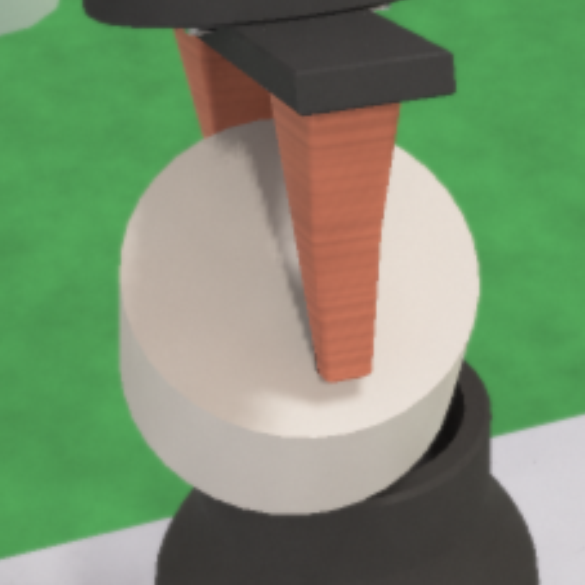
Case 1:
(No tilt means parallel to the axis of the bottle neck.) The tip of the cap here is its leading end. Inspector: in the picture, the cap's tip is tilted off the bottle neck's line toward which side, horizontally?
Left
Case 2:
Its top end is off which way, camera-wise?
Toward the camera.
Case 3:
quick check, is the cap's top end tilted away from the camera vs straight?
no
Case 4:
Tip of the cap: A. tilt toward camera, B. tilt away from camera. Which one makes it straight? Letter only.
A
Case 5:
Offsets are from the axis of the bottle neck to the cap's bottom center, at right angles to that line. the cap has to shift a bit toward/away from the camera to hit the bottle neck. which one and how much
away, 3 mm
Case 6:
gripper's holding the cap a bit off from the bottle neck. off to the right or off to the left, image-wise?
to the left
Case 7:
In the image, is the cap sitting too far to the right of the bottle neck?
No
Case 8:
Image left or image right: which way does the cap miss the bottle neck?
Image left
